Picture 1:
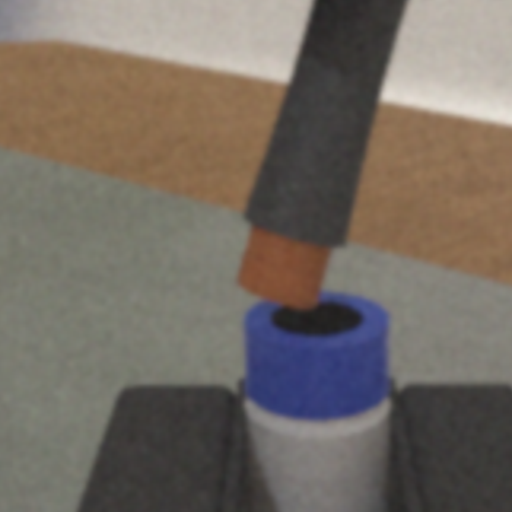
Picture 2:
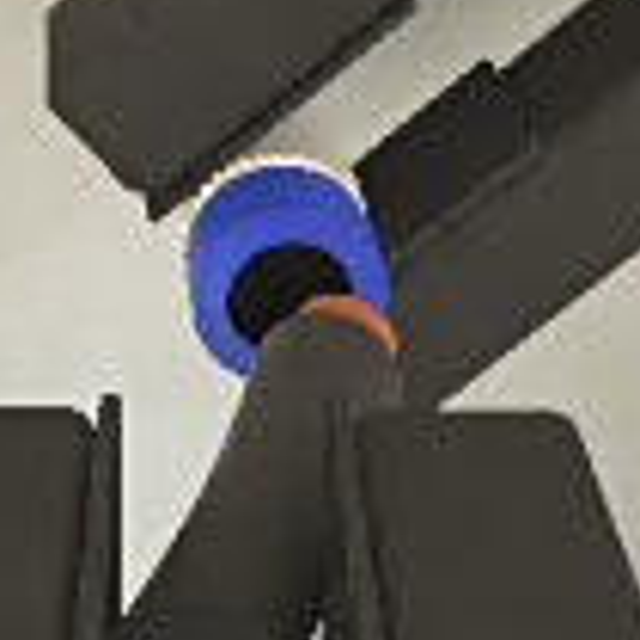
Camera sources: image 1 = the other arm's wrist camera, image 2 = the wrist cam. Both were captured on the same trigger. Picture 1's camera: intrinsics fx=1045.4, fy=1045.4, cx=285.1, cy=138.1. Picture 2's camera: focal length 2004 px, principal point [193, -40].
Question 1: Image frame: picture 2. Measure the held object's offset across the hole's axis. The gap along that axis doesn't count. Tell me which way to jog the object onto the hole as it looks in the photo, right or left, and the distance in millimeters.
Left, 2.9 millimeters
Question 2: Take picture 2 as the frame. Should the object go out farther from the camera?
No
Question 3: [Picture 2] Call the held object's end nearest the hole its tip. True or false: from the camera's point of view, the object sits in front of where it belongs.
False
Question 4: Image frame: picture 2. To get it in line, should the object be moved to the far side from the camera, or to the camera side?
To the camera side, 3.3 mm.
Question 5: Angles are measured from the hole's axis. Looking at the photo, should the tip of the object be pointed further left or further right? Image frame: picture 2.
It should be pointed further left.
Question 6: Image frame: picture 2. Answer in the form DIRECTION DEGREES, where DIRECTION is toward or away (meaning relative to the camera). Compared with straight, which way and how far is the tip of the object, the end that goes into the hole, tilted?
away 11
